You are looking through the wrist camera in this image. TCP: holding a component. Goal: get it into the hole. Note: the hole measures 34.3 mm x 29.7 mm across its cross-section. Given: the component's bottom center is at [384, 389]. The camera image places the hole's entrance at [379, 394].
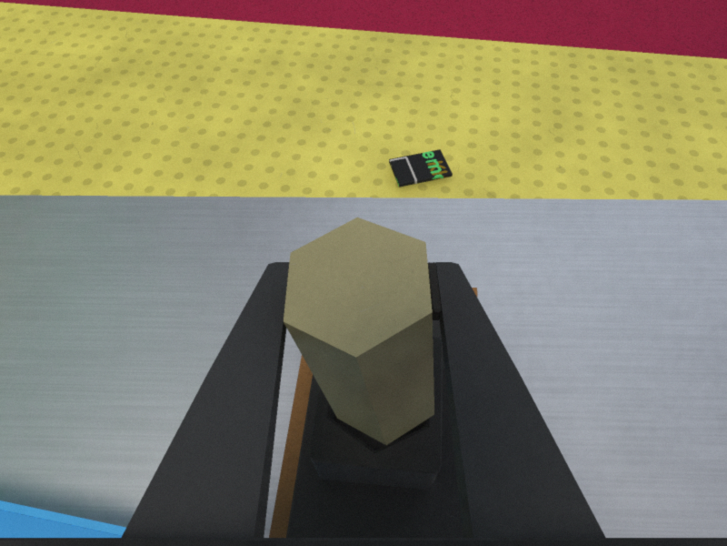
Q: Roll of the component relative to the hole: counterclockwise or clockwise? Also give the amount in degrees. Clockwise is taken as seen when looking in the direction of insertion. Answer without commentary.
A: Counterclockwise, 6°

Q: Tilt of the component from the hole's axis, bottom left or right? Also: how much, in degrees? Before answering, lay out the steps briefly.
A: Bottom at [384, 389]
50 mm back along its center line: [364, 309]
If it were straight, that would be at [388, 310]
The difference has a component of 24.1 px left
At about 4.47 px/mm, that's 24.1 / 4.47 = 5.4 mm
Its top leans asin(5.4 / 50) = 6° that way, so its bottom points right
So: Right, 6°

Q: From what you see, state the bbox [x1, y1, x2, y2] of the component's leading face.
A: [337, 342, 434, 441]

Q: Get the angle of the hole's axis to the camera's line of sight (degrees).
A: 20°

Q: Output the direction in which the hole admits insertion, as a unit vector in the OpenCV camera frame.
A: [0.02, 0.55, 0.83]

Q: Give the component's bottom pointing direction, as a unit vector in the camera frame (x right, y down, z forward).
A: [0.13, 0.55, 0.82]

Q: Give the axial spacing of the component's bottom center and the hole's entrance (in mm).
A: 5.0 mm

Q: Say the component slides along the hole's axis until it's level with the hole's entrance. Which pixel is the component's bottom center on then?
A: [384, 394]
